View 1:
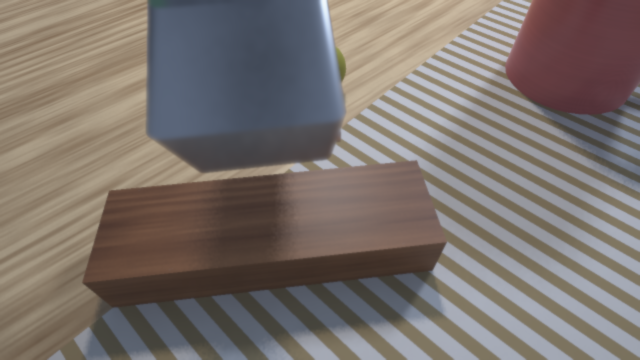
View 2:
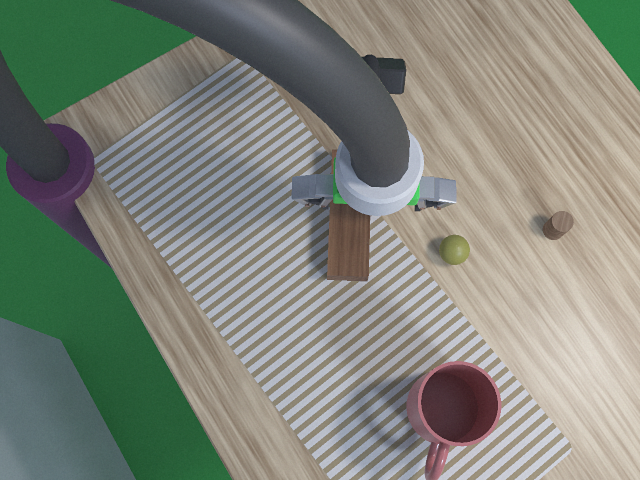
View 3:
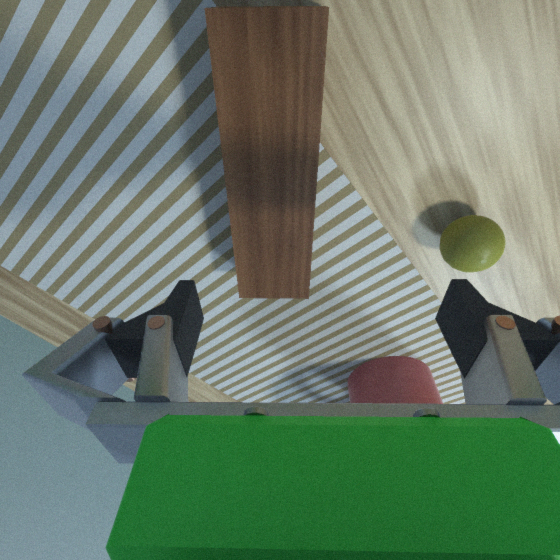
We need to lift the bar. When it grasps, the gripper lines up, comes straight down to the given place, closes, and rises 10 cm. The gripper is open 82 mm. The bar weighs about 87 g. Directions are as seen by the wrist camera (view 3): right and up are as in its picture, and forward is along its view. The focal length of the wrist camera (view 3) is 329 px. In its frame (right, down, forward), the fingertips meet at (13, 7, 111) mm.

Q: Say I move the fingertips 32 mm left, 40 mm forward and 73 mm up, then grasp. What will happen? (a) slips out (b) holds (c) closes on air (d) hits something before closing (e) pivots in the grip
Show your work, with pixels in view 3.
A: Open fingertips: (152, 136) and (329, 133)
Their height above the table: 12 mm
Way in: clear.
The fingers overlap it by 13 mm from their tips.
Width at the pads: 43 mm
Once gripped, the pads press on it about 5° from head-on.
Weight: about 87 g
Center of mass: (272, 182), 23 mm horizontally from the middle of where it's gripped
The pads can hold that.
Answer: b
